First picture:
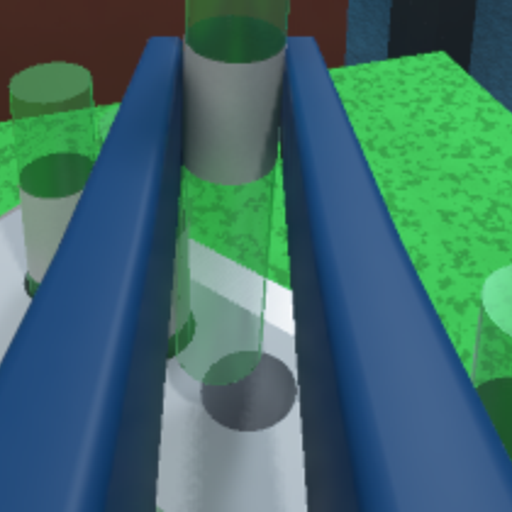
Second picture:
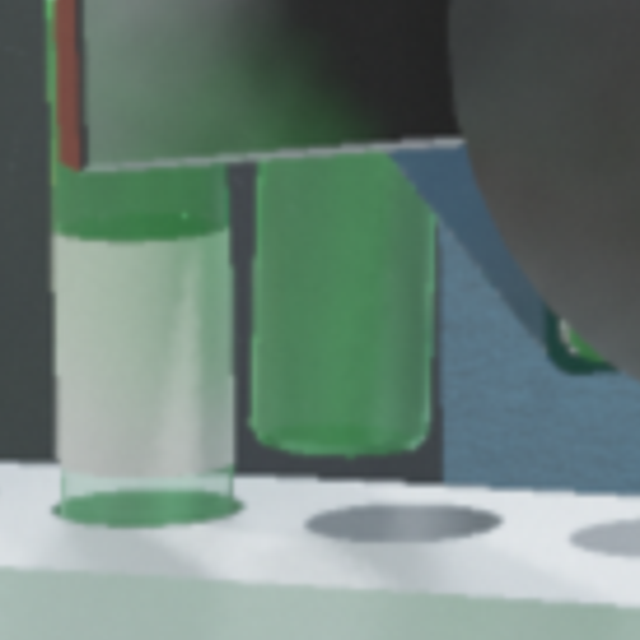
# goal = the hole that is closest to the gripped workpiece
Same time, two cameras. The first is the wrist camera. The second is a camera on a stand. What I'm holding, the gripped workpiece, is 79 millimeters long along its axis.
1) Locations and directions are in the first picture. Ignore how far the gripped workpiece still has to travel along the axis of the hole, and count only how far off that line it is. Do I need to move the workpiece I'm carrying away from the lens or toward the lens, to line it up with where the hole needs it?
I need to move it toward the lens.

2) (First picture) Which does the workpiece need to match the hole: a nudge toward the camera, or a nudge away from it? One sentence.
It needs a nudge toward the camera.

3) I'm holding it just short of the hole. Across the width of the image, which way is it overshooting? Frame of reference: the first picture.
To the left.

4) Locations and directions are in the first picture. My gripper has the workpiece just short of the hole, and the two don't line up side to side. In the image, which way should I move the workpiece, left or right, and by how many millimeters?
Right, 5.1 mm

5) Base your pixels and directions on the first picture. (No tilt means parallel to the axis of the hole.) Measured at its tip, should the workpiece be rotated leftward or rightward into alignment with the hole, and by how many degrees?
Rightward, 3°
